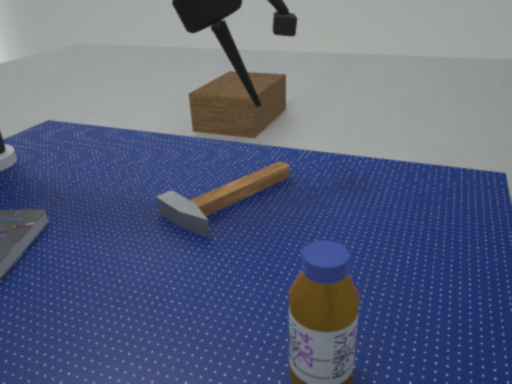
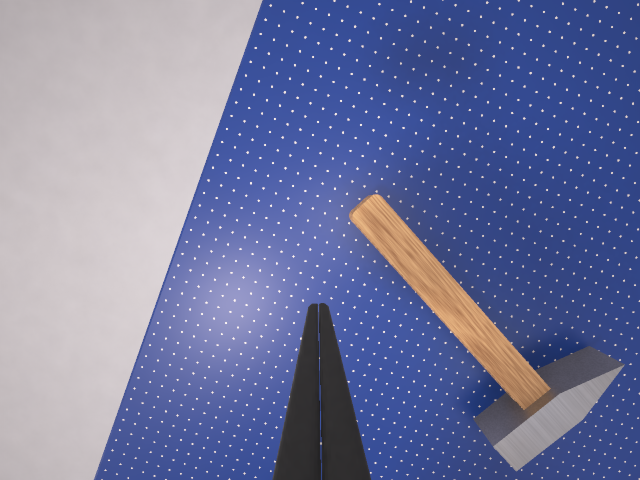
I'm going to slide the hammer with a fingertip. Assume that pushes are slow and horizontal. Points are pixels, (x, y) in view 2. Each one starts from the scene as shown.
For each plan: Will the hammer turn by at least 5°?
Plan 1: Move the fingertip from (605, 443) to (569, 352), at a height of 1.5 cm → Yes
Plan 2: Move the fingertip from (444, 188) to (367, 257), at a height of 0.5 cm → Yes
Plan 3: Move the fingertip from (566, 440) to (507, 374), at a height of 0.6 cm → No
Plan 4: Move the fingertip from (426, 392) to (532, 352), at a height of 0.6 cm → Yes
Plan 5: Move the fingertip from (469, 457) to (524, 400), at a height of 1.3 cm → No
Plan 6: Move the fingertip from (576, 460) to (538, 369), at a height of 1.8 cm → Yes
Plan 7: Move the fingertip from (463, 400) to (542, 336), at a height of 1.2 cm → Yes
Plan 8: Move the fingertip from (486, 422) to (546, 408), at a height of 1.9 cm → Yes
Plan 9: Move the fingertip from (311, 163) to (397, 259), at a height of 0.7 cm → No
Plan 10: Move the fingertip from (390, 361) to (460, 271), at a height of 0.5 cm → Yes
